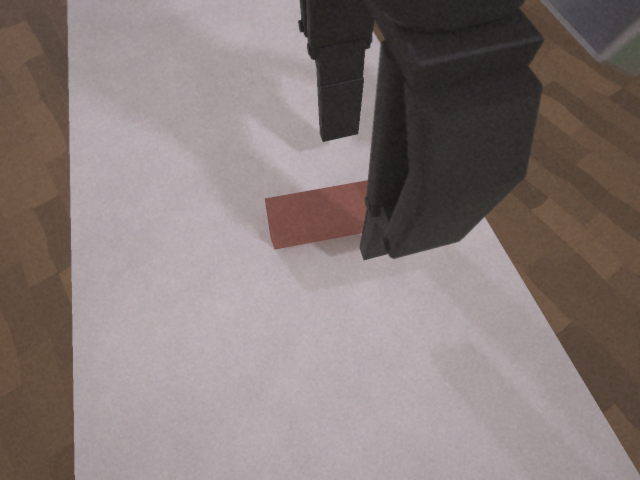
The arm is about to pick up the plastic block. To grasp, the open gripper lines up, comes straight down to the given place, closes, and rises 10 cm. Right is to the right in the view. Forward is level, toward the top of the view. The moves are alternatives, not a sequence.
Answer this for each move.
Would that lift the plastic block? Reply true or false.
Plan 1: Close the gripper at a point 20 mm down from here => true
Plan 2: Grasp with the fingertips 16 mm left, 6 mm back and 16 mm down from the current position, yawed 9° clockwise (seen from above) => true
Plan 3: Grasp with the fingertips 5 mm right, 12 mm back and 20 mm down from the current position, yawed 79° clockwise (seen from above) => false
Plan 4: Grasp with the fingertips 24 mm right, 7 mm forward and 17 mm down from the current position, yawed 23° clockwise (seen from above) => false
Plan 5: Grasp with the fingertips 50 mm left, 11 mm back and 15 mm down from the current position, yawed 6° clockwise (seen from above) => true
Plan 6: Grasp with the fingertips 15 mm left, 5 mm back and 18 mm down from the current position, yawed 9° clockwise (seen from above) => true
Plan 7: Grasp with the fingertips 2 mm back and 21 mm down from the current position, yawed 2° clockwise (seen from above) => true
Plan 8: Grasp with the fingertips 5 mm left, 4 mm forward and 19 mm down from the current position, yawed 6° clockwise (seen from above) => true
